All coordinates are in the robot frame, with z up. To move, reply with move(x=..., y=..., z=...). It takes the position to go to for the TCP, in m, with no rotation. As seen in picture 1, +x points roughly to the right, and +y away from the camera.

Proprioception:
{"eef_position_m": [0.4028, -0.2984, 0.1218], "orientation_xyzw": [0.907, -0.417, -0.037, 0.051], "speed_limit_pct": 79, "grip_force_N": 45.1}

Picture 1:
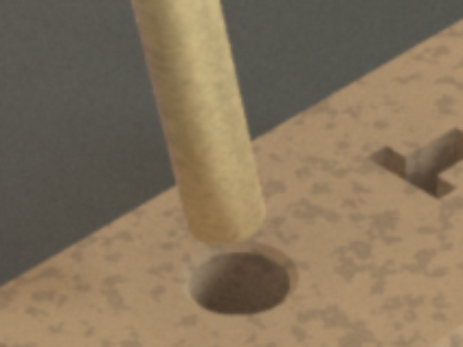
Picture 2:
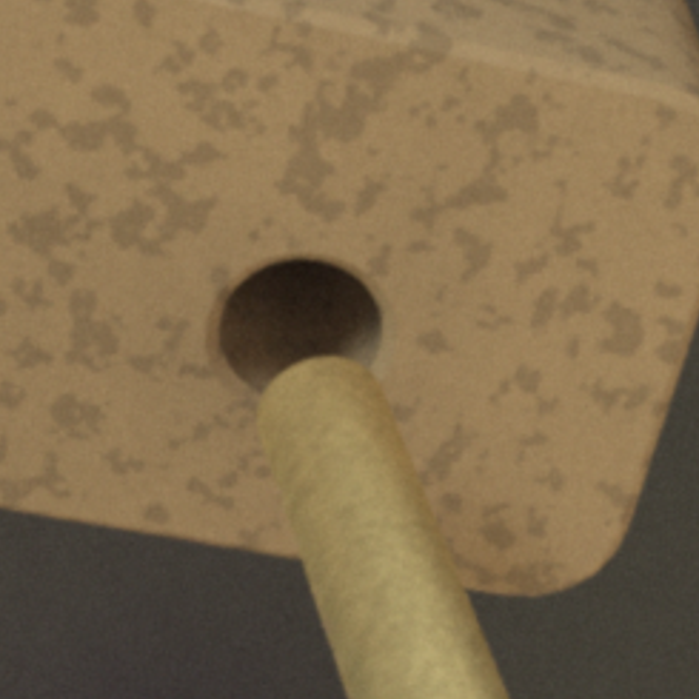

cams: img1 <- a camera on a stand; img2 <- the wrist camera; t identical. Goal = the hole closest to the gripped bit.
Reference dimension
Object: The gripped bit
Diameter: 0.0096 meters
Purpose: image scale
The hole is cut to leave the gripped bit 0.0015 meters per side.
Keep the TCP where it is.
move(x=0.4028, y=-0.2984, z=0.1218)
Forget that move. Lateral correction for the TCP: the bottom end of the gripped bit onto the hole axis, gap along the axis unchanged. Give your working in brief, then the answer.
Now at [0.4028, -0.2984, 0.1218]
Move by [0.0013, 0.0002, 0.0000]
x: 0.4028 + 0.0013 = 0.4041
y: -0.2984 + 0.0002 = -0.2982
z: 0.1218 + 0.0000 = 0.1218
Answer: move(x=0.4041, y=-0.2982, z=0.1218)
